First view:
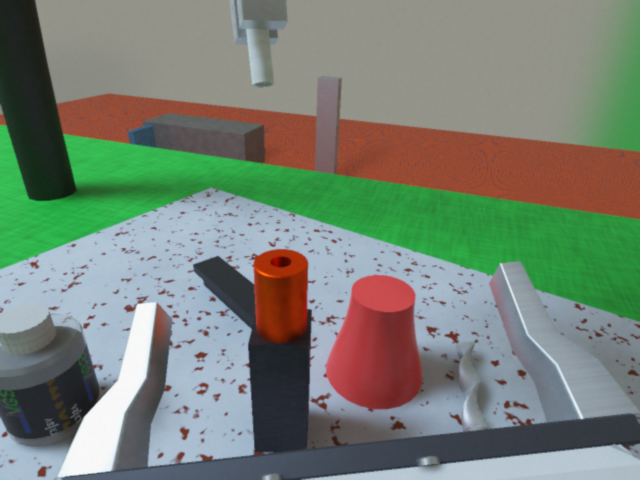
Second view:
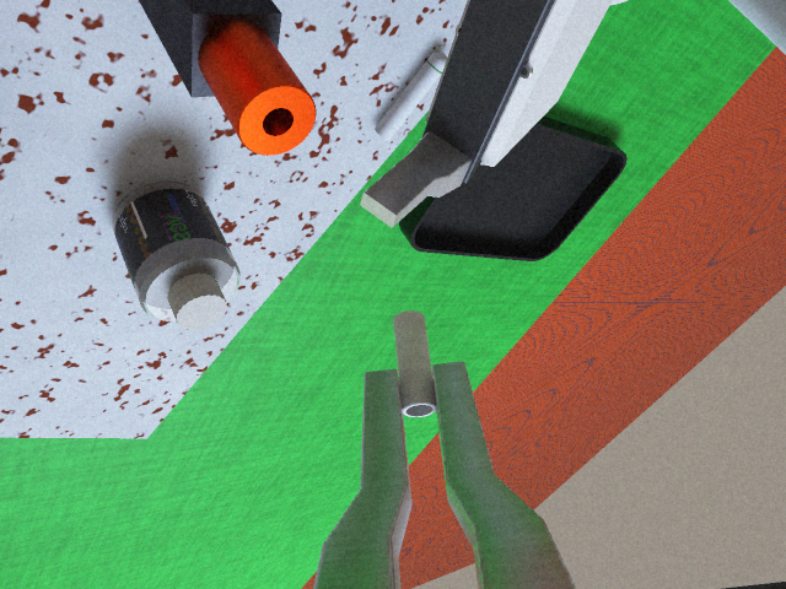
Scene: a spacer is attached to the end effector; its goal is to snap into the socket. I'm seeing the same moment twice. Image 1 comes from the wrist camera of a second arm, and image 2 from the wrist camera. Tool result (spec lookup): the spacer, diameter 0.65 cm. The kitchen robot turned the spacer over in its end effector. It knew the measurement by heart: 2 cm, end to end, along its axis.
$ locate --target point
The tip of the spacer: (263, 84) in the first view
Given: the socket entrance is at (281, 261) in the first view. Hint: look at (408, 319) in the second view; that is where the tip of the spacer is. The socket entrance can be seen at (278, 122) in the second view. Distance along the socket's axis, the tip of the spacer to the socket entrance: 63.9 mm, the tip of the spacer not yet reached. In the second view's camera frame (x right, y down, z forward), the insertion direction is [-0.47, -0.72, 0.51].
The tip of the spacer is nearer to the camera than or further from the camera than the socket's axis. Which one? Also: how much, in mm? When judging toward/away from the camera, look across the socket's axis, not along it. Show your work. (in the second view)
The second view: tip at (408, 319), socket at (278, 122)
The first view: tip at (263, 84), socket at (281, 261)
Let g be the gap along the axis, d the offset away from the second view's camera, and s the offset to the right in the second view
s ≈ 0.8 mm
In the second view it looks 46.2 mm out along the axis: 0.66 g + 0.75 d = 46.2
In the first view it looks 53.1 mm out along the axis: 0.86 g - 0.23 d - 0.46 s = 53.1
Solving: g = 63.7 mm, d = 5.6 mm
Answer: further, 5.6 mm
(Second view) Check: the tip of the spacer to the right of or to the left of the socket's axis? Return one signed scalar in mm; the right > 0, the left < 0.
0.8
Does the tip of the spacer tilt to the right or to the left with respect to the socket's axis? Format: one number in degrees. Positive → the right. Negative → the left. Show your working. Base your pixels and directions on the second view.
Tip at (408, 319)
20 mm back along its center line: (419, 408)
If it were straight, that would be at (458, 396)
The difference has a component of 39.8 px to the left
At about 5.28 px/mm, that's 39.8 / 5.28 = 7.5 mm
Its back end leans asin(7.5 / 20) = 22° that way, so its tip points to the right
Answer: 22
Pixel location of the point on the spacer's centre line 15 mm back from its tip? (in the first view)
(257, 32)
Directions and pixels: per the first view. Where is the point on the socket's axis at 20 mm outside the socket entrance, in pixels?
(280, 213)
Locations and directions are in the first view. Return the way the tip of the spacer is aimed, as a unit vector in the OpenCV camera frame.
[0.09, 0.99, 0.11]
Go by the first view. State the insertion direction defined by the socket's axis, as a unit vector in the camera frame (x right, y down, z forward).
[-0.03, 0.88, 0.47]
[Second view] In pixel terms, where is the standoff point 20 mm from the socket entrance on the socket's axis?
(310, 172)
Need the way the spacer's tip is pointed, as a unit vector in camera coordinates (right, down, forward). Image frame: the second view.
[-0.09, -0.83, 0.55]
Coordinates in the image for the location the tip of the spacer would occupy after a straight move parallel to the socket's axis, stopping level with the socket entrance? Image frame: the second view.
(290, 135)
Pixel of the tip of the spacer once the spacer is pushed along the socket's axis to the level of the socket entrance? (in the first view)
(268, 266)
